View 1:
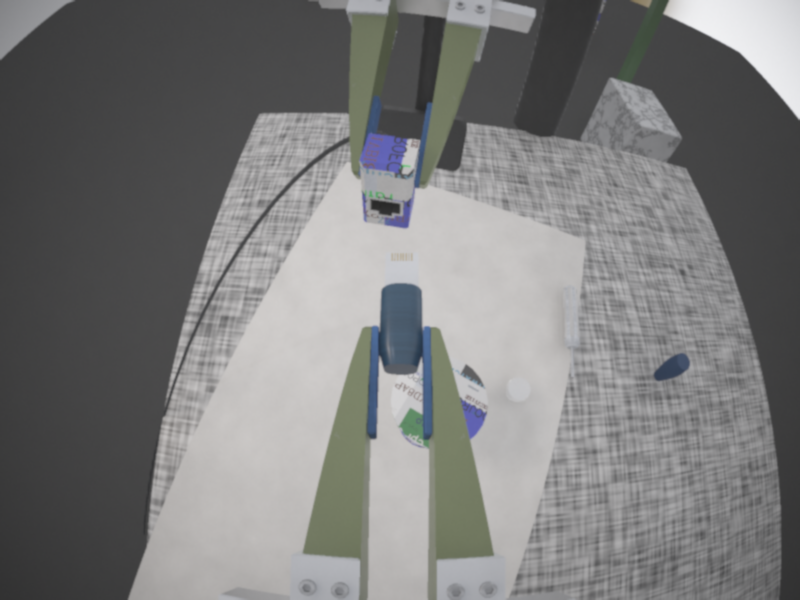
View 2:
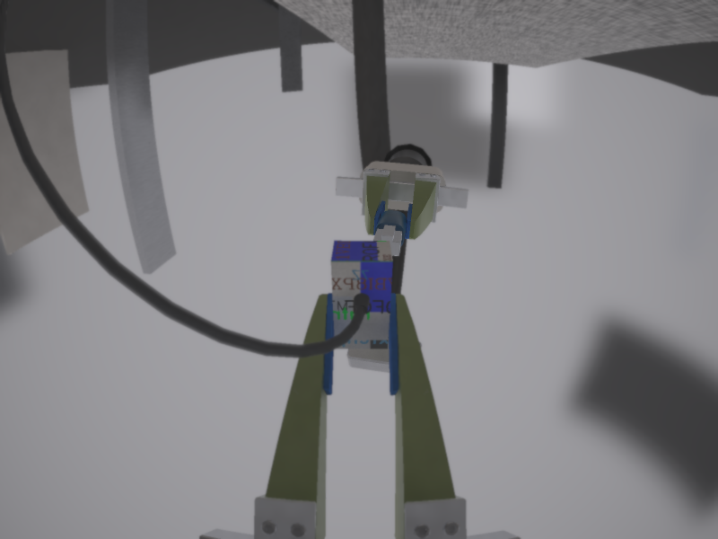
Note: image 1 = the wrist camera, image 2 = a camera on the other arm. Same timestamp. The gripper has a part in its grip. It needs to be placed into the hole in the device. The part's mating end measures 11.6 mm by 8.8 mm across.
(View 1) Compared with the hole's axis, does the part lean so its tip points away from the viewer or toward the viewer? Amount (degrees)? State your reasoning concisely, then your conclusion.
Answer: If it were straight, the part would be seen about 59° from end-on
It's seen about 54° from end-on
Its back end leans 59 - 54 = 5° toward the viewer, so its tip points away from the viewer
Final answer: 5° away
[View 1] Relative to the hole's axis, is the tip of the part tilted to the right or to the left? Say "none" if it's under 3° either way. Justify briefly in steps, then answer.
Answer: Tip at (401, 257)
30 mm back along its center line: (401, 331)
If it were straight, that would be at (386, 333)
The difference has a component of 13.5 px to the right
At about 3.01 px/mm, that's 13.5 / 3.01 = 4.5 mm
Its back end leans asin(4.5 / 30) = 9° that way, so its tip points to the left
Final answer: Left
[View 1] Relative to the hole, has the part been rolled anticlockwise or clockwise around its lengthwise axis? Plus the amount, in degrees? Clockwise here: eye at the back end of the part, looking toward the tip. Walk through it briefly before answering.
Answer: Across its tip, its midline runs from (386, 257) to (417, 257)
Matched to the hole, that would run from (386, 256) to (417, 257)
So it's rolled about 2° anticlockwise
Final answer: 2° anticlockwise
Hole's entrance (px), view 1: (385, 206)
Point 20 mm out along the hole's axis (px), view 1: (374, 248)
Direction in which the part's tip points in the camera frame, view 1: [0.01, -0.87, 0.49]
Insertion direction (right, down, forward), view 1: [0.17, -0.89, 0.41]
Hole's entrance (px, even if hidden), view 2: (361, 274)
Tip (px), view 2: (386, 247)
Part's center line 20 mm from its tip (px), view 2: (390, 233)
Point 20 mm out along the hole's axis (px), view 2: (361, 250)
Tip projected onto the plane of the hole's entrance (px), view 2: (389, 273)
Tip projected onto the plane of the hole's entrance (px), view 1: (411, 211)
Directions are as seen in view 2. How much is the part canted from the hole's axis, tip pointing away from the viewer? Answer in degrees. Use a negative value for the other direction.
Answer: -6
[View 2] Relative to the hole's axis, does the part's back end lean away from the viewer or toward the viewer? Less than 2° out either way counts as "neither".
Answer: Away
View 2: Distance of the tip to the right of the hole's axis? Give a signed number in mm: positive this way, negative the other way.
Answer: 10.4
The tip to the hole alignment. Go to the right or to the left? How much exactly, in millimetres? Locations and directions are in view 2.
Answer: 10.4 mm left
